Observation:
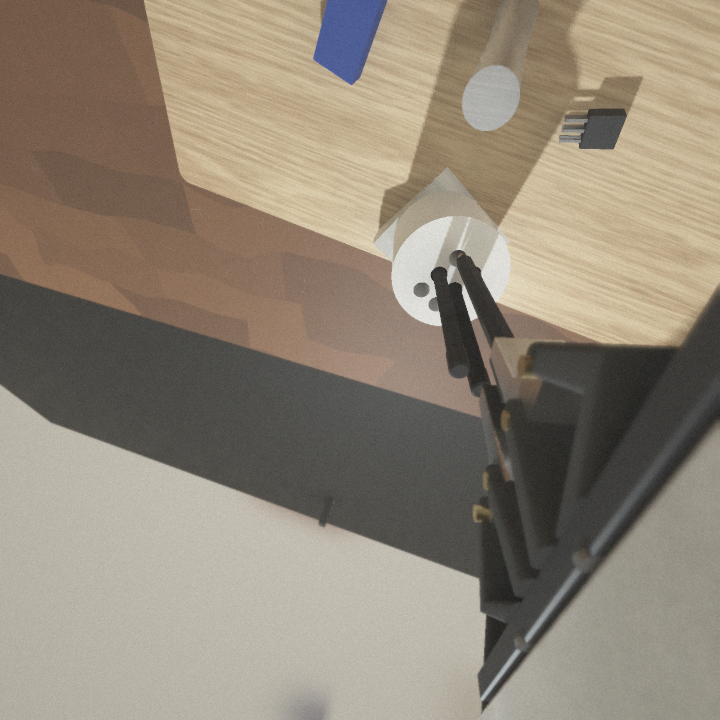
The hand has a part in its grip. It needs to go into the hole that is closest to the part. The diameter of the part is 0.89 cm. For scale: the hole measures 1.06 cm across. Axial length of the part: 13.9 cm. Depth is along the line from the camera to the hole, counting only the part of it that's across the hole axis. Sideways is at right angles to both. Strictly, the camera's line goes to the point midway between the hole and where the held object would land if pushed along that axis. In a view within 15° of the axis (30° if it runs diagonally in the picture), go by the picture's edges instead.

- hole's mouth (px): (457,258)
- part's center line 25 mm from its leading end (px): (466,267)
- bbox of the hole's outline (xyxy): [448, 249, 466, 266]
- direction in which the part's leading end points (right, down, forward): [0.09, -0.54, 0.84]
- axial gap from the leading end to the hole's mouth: 1.1 mm
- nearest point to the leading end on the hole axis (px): (458,259)
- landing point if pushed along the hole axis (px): (459,253)
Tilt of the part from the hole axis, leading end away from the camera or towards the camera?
away
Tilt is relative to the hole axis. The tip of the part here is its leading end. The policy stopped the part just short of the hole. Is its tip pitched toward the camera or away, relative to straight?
Its tip is pitched away from the camera.
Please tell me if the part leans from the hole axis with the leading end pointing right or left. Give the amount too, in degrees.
1° left
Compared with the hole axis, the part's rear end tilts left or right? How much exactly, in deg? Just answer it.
1° right
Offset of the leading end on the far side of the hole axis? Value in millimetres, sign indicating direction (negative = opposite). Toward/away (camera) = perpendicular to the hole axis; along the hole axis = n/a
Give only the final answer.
-2.6
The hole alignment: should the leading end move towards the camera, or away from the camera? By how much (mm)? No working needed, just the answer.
2.6 mm away
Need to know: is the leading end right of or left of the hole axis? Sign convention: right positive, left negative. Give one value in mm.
+2.0
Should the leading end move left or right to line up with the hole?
left
